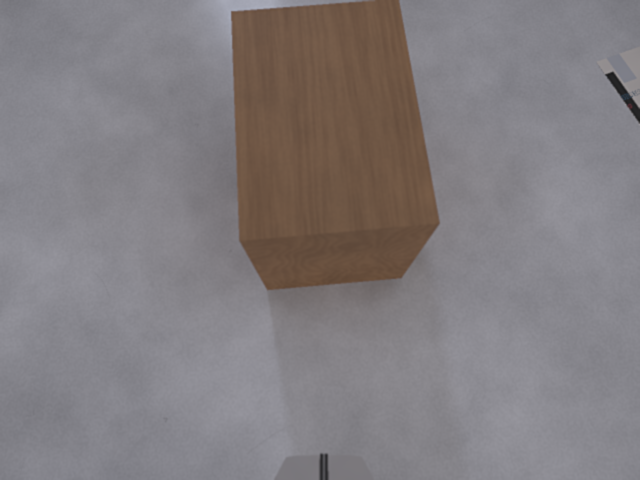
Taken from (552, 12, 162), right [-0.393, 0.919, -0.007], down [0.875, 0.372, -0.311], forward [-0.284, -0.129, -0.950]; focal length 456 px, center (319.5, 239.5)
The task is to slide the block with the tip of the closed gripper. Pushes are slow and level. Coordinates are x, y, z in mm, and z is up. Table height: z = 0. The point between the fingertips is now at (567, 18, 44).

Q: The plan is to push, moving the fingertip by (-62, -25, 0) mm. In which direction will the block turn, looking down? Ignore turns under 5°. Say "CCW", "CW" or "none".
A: none

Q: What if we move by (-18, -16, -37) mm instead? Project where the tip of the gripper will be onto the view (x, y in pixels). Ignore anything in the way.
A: (301, 368)

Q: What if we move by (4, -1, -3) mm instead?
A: (313, 475)

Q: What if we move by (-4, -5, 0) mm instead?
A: (310, 435)

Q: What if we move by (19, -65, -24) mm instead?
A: (91, 420)

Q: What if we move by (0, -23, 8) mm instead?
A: (230, 424)

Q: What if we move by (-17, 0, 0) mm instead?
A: (350, 393)

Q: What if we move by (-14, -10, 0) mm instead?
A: (308, 388)
